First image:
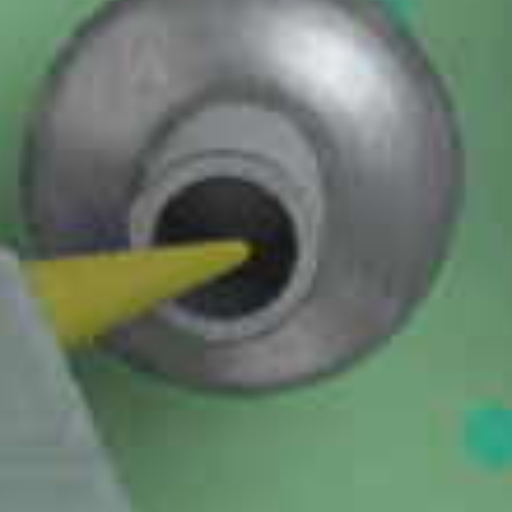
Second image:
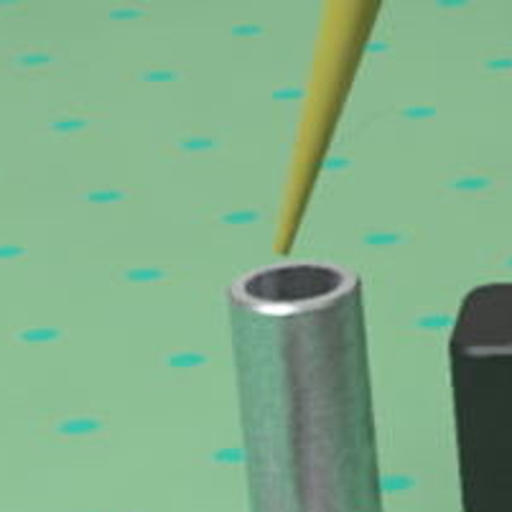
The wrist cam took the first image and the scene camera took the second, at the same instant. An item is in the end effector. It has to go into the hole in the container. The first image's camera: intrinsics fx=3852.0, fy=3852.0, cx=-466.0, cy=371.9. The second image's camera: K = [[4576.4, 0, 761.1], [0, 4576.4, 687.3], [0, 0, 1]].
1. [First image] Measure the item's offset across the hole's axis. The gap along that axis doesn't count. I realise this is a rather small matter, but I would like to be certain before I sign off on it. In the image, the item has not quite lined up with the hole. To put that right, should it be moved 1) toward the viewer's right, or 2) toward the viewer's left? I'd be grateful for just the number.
2
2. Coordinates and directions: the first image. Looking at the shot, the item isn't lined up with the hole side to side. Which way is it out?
Right
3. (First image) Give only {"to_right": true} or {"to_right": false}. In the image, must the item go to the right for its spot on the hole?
{"to_right": false}
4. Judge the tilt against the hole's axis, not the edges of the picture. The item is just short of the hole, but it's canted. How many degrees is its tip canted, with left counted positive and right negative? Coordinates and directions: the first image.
-20.4°
